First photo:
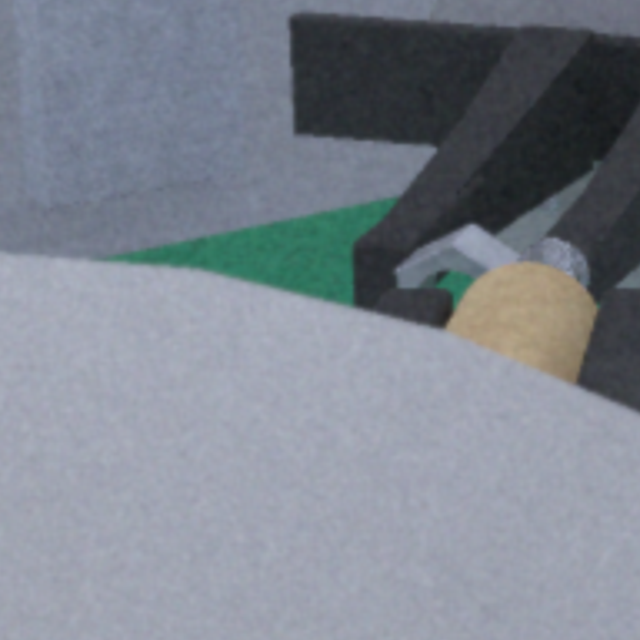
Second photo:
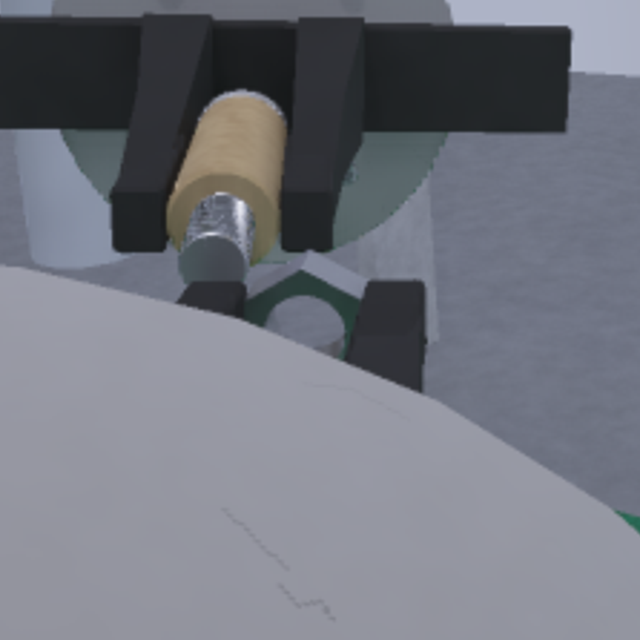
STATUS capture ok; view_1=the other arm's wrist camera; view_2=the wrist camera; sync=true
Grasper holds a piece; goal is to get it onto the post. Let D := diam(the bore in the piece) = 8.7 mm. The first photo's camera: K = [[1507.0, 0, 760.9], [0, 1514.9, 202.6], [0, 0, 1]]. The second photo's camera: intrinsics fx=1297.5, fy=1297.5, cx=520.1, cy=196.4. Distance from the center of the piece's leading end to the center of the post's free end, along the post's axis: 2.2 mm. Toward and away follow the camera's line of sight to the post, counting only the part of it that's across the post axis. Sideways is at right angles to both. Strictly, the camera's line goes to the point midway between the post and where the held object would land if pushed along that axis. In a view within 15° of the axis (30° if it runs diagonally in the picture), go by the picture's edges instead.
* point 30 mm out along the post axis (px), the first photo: (584, 194)
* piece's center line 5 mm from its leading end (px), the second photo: (307, 327)
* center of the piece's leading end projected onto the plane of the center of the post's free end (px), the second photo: (313, 303)
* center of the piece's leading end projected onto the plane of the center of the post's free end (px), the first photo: (448, 315)
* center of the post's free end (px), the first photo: (552, 273)
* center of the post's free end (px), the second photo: (213, 265)
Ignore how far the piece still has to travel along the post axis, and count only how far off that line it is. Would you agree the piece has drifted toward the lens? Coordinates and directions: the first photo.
No
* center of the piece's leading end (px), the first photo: (452, 308)
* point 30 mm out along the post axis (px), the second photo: (187, 377)
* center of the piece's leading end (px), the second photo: (313, 310)
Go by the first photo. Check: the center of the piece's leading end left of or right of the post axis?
left
